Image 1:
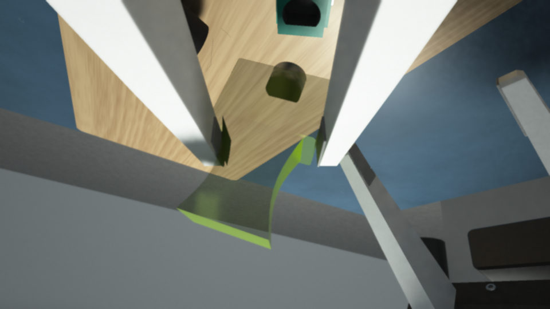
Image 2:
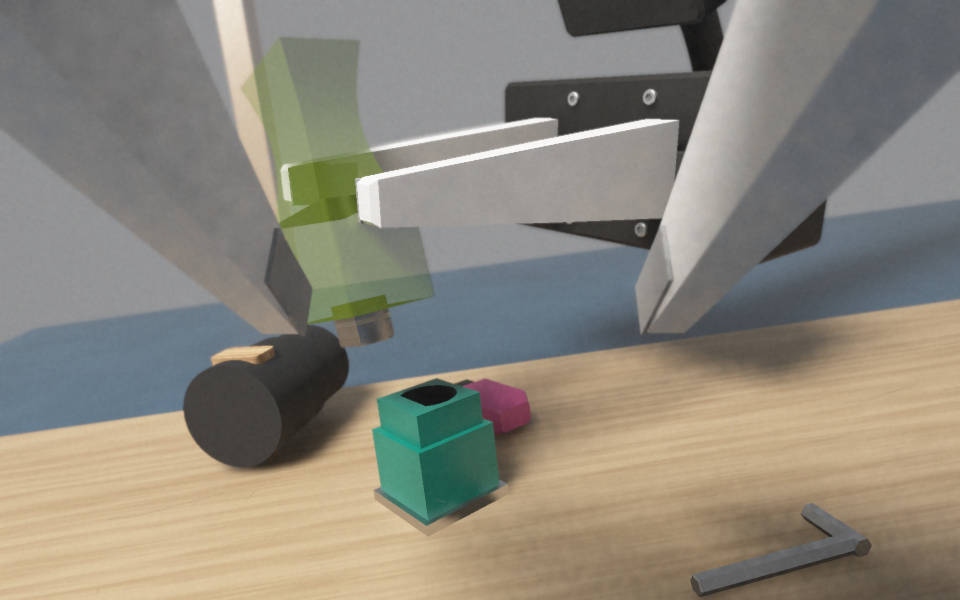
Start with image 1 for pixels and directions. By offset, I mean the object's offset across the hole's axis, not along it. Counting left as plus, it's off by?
1 mm
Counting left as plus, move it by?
-1 mm
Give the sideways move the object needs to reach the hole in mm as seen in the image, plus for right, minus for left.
+1 mm
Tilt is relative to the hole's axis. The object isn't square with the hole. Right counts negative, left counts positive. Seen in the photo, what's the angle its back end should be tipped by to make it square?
-10°
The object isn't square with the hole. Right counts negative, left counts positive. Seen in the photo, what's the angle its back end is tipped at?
10°
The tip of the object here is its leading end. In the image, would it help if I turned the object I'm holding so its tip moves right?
No
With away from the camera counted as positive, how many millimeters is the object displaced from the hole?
16 mm
